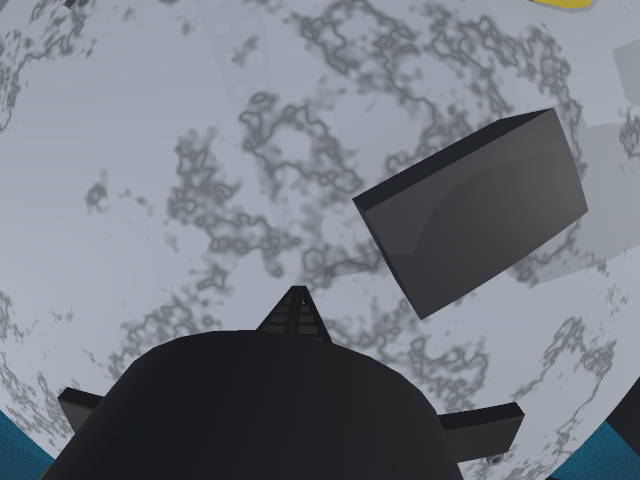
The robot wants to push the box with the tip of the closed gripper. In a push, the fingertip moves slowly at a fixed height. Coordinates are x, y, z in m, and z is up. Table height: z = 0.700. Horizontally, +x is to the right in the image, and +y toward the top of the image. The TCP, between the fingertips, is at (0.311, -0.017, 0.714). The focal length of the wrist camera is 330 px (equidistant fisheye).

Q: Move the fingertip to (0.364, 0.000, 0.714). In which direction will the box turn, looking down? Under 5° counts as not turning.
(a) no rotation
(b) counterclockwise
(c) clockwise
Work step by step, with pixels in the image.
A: The push goes from (299, 290) to (416, 256).
In the image, it goes mostly right.
The center of mass is at (470, 203). Projected to the push's height, it's at (462, 200).
The push's line passes below the center of mass.
Pushing right, below the center of mass, turns it counterclockwise.
Answer: b

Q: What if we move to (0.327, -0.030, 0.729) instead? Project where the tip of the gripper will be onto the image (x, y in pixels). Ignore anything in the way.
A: (336, 331)
